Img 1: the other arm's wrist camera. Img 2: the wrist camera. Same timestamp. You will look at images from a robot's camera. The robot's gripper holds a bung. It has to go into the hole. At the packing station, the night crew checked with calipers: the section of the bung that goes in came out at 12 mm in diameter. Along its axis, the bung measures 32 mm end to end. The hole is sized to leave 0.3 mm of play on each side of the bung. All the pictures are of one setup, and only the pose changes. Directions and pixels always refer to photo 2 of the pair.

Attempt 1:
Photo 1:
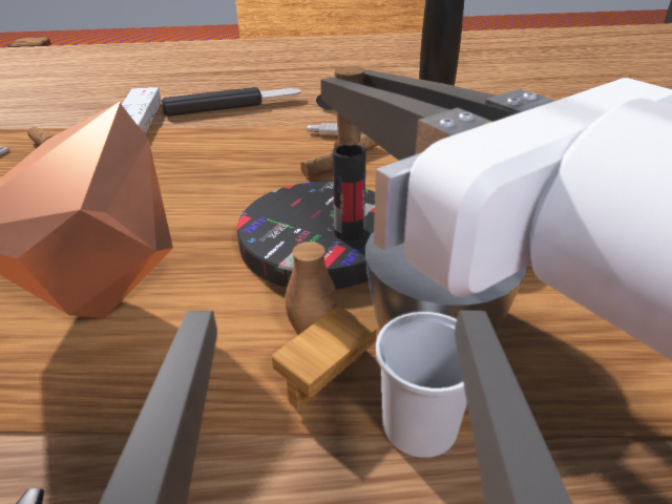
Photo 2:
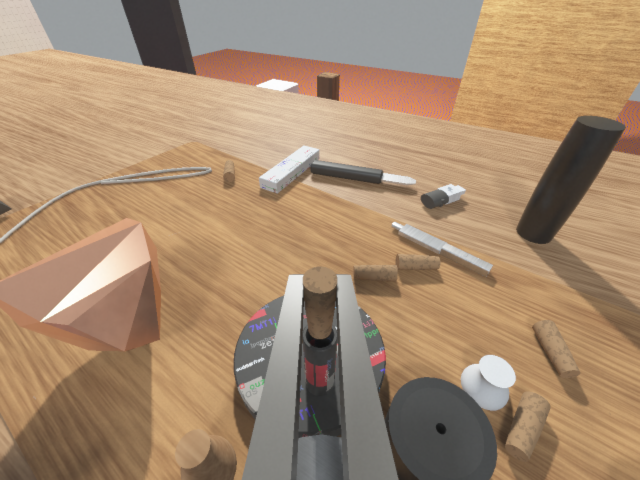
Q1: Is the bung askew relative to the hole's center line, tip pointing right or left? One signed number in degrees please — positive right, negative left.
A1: 0
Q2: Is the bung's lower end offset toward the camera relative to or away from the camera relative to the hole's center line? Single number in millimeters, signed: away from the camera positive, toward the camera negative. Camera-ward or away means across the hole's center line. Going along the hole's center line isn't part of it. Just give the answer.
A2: 0.0
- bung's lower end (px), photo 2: (319, 328)
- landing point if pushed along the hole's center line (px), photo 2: (319, 334)

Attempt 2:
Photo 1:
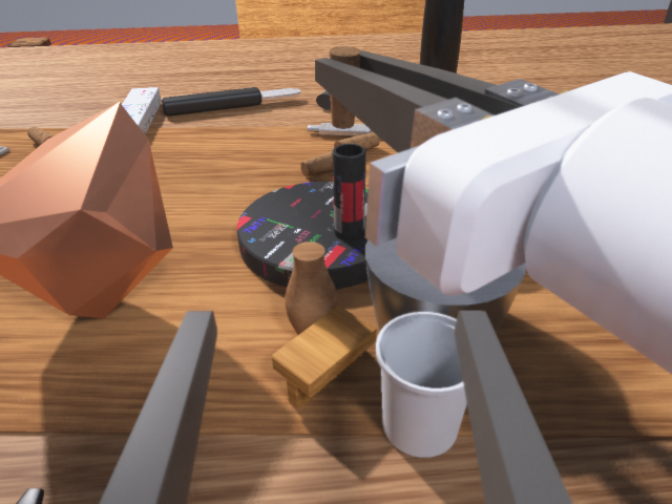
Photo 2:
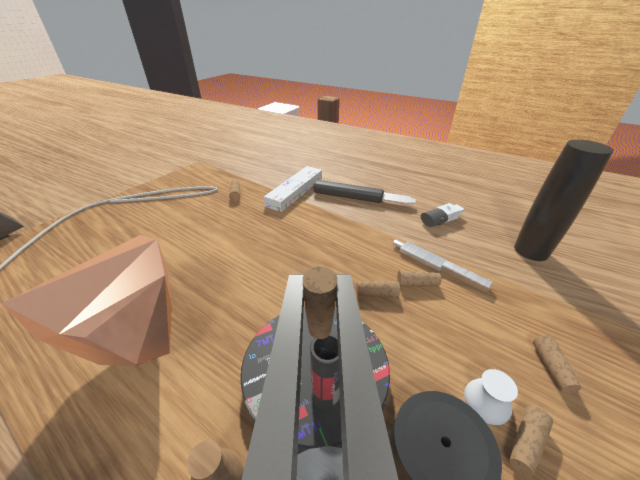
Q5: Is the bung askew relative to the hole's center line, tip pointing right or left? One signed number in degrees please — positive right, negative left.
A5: 0
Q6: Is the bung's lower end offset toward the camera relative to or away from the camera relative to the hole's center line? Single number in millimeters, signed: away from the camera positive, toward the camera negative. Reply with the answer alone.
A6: 0.2
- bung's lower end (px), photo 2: (319, 328)
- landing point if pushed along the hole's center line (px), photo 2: (319, 346)
